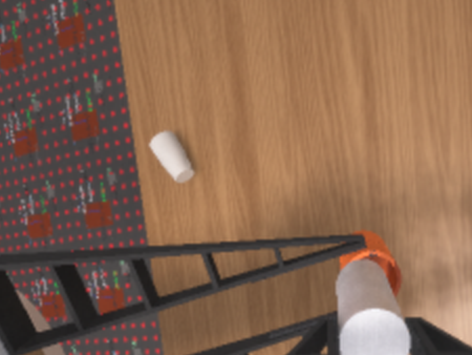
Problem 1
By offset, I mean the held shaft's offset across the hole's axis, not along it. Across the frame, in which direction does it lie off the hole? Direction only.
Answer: left
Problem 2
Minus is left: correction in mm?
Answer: 4.0 mm
